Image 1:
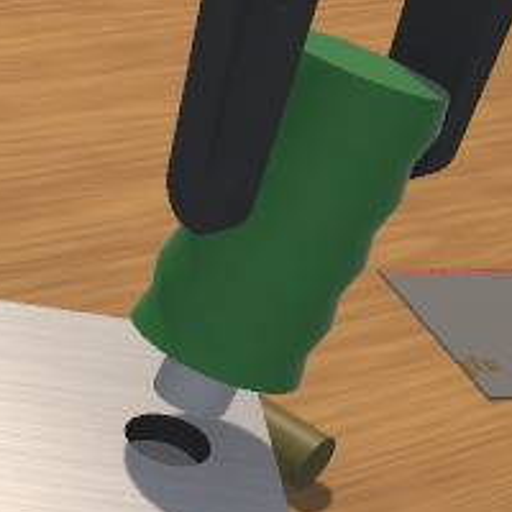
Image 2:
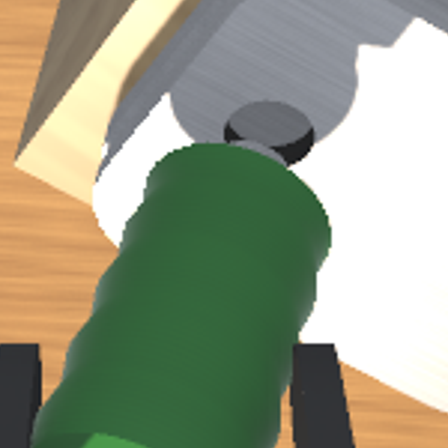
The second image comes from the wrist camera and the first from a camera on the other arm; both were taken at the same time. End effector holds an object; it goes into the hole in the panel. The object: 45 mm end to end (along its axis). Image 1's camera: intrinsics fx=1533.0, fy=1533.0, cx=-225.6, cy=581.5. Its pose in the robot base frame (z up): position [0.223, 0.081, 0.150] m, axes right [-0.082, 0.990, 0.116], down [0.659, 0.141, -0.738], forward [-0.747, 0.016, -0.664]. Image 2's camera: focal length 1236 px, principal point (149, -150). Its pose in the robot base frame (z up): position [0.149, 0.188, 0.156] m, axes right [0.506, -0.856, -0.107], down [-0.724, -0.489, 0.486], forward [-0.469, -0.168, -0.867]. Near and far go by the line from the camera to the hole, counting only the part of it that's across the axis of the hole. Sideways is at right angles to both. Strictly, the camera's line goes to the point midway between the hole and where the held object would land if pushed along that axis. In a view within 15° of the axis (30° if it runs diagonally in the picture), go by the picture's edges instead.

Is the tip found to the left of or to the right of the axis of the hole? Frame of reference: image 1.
right
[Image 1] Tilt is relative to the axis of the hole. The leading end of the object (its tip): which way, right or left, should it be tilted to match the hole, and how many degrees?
Right, 7°
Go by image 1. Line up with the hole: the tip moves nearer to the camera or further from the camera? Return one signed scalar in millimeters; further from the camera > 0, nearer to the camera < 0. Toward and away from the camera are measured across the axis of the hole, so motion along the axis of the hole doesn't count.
-1.8
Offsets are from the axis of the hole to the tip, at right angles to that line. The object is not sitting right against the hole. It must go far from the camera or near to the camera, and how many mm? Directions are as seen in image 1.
Near to the camera, by 1.8 mm.
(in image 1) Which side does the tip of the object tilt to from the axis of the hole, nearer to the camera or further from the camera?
nearer
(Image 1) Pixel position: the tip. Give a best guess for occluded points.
(188, 399)
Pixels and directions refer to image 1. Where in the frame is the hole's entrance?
(167, 439)
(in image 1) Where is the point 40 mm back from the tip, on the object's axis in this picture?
(341, 99)
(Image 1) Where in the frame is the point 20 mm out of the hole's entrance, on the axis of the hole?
(215, 307)
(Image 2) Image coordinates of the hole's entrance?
(269, 135)
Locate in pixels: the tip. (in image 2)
(253, 170)
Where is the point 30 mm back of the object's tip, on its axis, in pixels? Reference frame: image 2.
(177, 377)
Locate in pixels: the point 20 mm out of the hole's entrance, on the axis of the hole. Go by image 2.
(265, 259)
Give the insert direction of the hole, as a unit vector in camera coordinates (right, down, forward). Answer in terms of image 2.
[0.11, -0.49, 0.87]
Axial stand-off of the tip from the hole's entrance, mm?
5.5 mm
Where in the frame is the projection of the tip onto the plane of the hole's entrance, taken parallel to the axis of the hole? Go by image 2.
(254, 139)
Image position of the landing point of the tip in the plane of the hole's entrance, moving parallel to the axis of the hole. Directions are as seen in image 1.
(175, 433)
